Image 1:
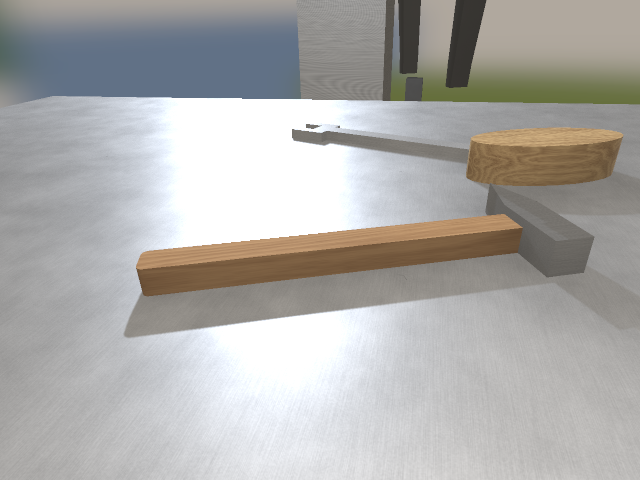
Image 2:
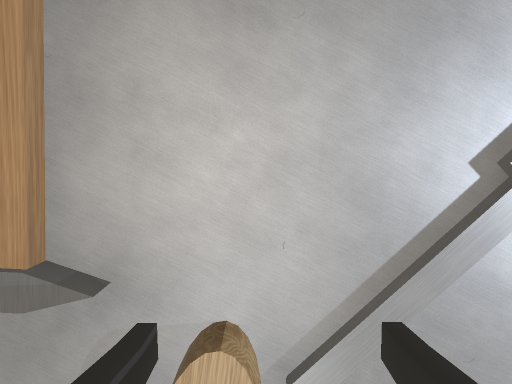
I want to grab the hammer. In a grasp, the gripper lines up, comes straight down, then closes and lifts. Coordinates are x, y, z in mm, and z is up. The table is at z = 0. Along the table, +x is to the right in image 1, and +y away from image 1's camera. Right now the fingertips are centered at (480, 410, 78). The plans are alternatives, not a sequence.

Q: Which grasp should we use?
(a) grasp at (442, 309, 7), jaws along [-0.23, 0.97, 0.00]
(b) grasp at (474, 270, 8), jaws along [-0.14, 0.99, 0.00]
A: (b)

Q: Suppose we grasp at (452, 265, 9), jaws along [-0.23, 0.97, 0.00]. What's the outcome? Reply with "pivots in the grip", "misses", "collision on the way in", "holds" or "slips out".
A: holds

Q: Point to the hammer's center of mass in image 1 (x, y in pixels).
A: (505, 232)
